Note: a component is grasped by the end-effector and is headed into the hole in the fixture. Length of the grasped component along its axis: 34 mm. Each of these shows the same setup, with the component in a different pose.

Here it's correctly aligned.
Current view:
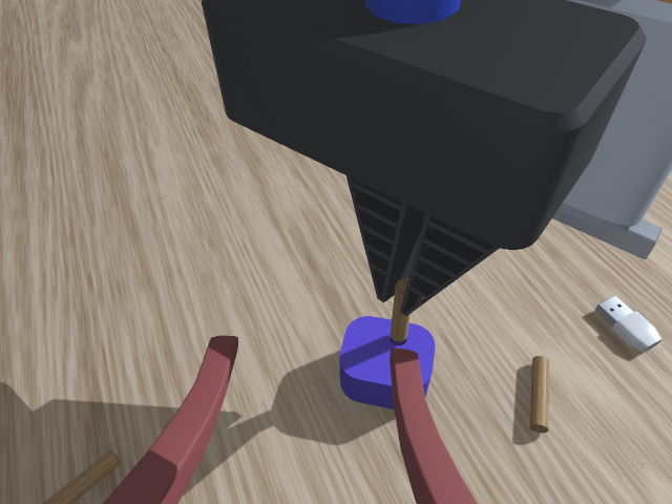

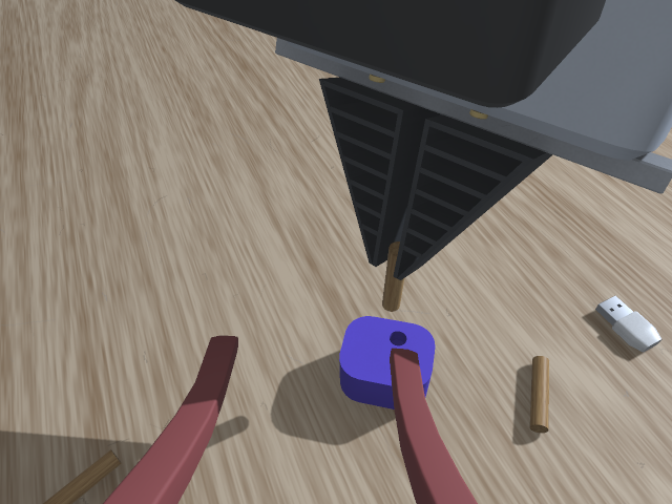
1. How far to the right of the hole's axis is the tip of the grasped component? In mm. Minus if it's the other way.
-4.7
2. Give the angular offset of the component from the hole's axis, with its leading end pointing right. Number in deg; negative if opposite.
-1
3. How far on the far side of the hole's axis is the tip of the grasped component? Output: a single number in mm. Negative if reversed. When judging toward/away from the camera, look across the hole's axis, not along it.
0.8
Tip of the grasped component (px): [391, 304]
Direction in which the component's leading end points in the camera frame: [0.00, 0.64, 0.76]
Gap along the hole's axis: 23.6 mm

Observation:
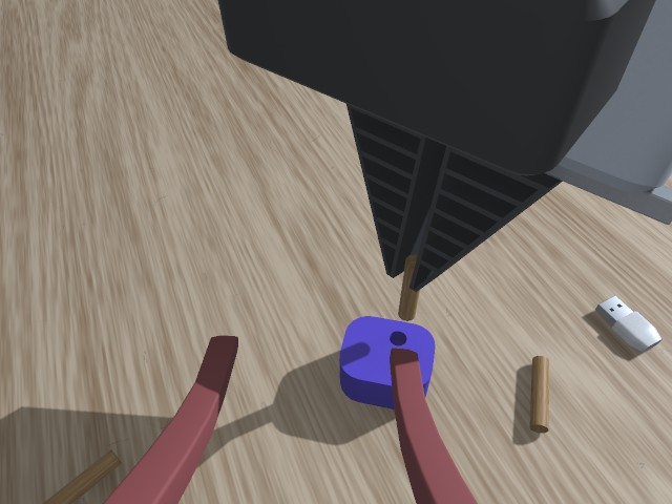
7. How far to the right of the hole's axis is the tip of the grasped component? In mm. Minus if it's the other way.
2.3
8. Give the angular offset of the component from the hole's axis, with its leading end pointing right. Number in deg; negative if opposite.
-1
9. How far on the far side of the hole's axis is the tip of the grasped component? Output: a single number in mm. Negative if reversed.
4.3
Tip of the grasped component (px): [406, 313]
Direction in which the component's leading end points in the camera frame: [0.01, 0.66, 0.75]
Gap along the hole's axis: 13.5 mm
